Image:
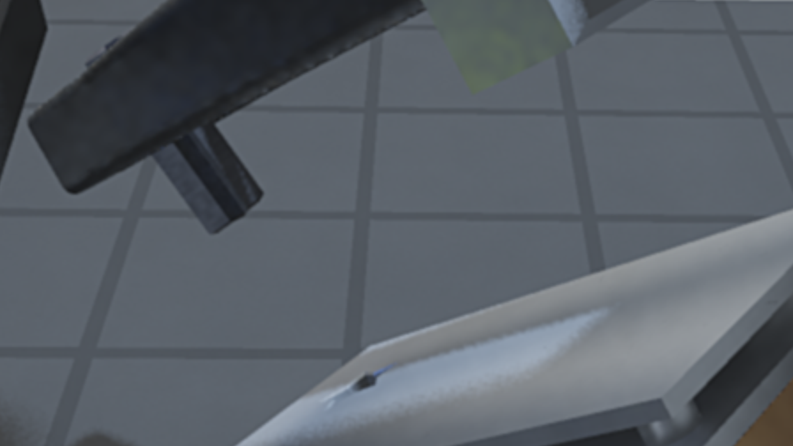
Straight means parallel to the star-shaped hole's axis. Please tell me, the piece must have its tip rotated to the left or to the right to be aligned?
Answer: To the left.

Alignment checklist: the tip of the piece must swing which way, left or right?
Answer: left

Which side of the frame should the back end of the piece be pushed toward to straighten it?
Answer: Right

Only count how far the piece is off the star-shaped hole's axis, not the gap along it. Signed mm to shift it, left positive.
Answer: -2.6 mm

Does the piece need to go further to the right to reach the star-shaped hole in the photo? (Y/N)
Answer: Y

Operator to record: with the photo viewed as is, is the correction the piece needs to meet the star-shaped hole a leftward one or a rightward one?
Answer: Rightward

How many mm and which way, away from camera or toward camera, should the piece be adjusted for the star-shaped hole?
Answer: 3.4 mm toward the camera.

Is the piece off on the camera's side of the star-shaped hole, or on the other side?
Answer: the other side

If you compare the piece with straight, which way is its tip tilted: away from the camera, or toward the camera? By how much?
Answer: Away from the camera, 5 degrees

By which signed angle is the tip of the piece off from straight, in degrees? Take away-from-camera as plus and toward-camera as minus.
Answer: +5°
